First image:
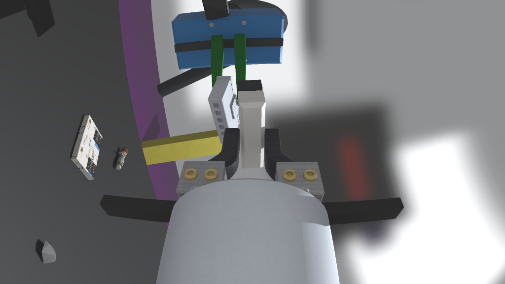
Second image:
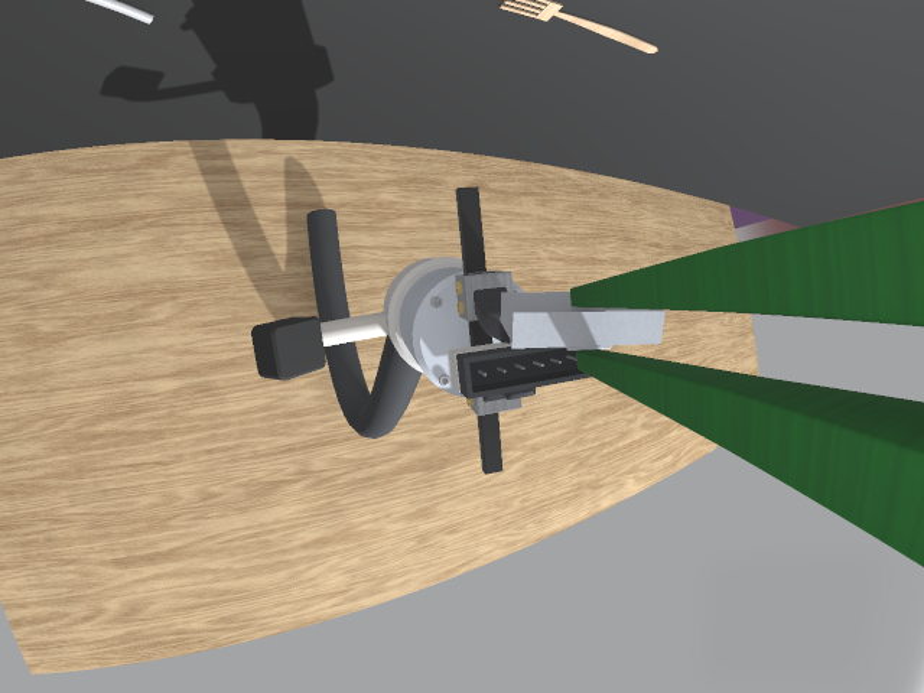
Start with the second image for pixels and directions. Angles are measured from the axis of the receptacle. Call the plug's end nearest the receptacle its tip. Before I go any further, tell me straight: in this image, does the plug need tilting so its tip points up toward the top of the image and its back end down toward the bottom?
No

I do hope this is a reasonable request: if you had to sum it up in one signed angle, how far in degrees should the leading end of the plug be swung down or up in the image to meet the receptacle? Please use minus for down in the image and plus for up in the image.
-16°

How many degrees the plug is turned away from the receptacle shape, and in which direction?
5° clockwise

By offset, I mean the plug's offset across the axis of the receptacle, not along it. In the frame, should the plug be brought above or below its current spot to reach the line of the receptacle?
Below

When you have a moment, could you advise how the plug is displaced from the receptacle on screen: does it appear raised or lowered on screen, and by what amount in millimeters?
Raised, 20 mm

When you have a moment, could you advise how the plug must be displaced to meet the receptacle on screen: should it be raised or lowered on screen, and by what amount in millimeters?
Lowered, 20 mm

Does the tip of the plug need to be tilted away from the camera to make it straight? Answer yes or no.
no

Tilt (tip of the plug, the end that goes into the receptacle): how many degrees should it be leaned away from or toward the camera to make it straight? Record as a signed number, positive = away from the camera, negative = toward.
-5°

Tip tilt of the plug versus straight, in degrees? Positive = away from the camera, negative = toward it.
+5°

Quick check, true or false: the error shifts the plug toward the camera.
False

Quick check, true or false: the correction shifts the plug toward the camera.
True

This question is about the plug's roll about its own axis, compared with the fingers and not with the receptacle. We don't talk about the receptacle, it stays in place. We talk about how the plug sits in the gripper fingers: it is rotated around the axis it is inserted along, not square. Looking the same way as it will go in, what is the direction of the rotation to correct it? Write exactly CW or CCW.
CCW
